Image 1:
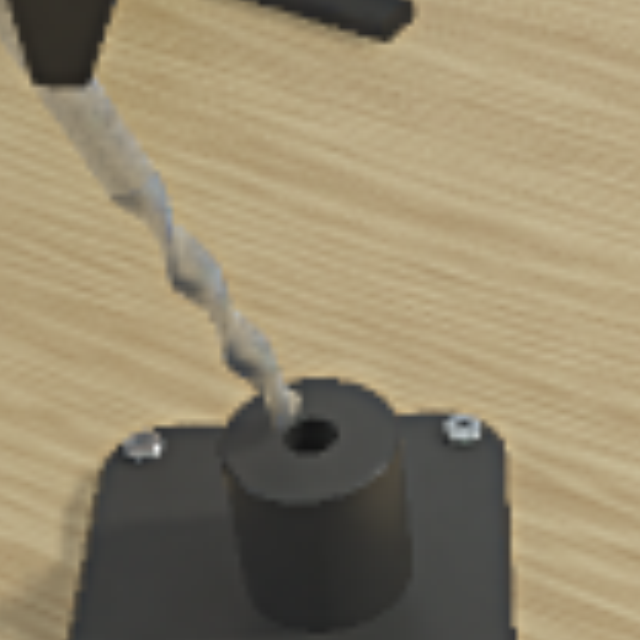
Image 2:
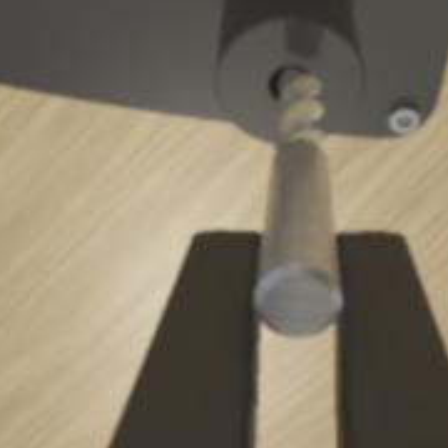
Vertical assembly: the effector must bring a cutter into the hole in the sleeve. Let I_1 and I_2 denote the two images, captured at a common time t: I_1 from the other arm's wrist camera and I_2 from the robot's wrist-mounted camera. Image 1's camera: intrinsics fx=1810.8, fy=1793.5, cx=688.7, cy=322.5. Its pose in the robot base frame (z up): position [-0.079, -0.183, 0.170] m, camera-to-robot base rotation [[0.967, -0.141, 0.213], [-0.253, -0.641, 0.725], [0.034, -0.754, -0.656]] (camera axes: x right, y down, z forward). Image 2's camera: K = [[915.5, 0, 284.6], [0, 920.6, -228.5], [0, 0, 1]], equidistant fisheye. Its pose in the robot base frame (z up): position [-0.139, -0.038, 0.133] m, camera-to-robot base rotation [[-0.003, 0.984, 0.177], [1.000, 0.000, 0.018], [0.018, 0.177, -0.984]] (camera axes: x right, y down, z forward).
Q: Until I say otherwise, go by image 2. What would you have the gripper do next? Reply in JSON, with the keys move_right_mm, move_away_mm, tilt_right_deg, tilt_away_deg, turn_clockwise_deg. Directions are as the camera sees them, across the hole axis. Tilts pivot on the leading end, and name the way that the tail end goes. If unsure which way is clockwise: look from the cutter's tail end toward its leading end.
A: {"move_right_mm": -1.3, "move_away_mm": 2.1, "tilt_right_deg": 1, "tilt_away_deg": 18, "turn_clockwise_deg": 0}

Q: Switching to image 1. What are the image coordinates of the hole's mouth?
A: (310, 435)

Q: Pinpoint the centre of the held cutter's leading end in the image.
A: (286, 412)

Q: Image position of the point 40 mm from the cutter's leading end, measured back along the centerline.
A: (111, 152)

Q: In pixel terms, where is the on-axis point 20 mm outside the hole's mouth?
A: (290, 299)

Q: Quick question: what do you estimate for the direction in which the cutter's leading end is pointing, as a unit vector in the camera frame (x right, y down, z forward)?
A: [0.25, 0.65, 0.72]

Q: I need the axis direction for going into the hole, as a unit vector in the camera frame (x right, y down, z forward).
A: [-0.03, 0.75, 0.66]

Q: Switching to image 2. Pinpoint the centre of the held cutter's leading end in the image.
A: (300, 82)

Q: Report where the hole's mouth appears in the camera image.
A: (290, 85)

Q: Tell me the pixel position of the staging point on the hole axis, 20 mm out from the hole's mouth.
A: (294, 172)

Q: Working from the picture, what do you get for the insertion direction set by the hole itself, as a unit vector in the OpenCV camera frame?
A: [-0.02, -0.18, 0.98]

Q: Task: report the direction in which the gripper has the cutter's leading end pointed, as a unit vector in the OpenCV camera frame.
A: [0.02, 0.13, 0.99]

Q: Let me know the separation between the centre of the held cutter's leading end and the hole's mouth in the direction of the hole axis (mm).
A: 2.9 mm

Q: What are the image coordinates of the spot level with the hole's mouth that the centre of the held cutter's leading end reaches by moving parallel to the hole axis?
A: (299, 71)

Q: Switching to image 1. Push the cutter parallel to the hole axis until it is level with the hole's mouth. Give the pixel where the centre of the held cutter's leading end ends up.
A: (289, 431)
